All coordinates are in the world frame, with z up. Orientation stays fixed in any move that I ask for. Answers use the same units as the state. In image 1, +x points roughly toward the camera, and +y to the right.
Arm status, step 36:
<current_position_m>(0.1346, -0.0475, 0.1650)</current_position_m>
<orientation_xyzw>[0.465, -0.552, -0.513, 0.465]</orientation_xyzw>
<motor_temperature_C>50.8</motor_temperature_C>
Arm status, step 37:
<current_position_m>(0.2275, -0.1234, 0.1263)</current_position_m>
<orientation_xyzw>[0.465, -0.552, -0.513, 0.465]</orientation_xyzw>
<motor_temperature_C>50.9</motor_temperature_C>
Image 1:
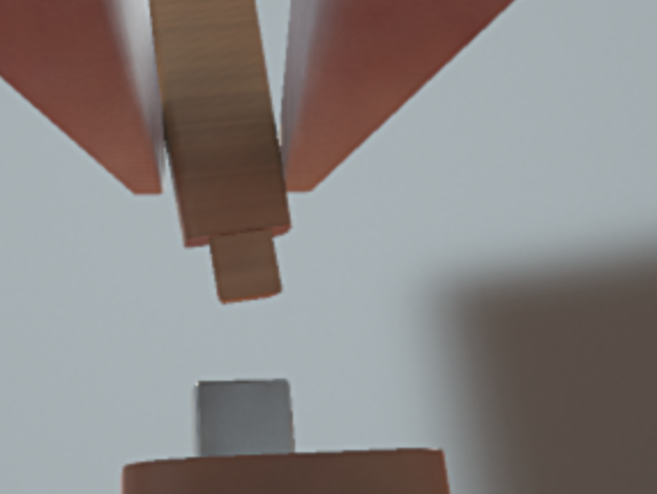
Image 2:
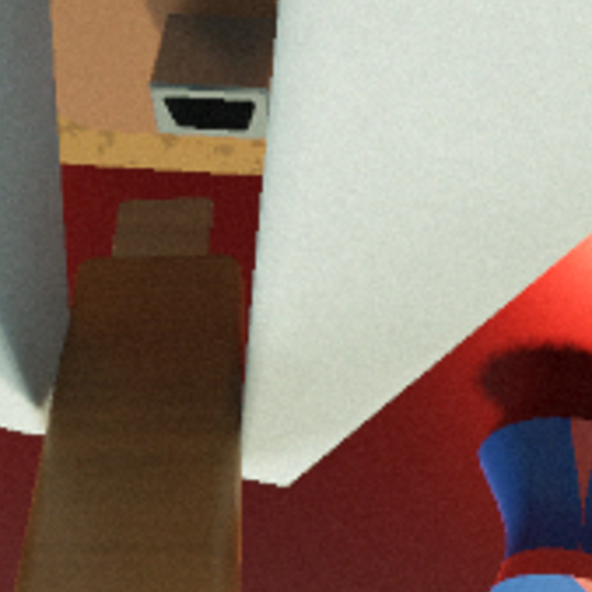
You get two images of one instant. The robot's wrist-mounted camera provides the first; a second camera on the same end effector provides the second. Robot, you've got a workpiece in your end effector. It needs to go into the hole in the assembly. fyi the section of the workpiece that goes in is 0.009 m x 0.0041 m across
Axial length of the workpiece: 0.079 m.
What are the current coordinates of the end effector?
(0.2275, -0.1234, 0.1263)
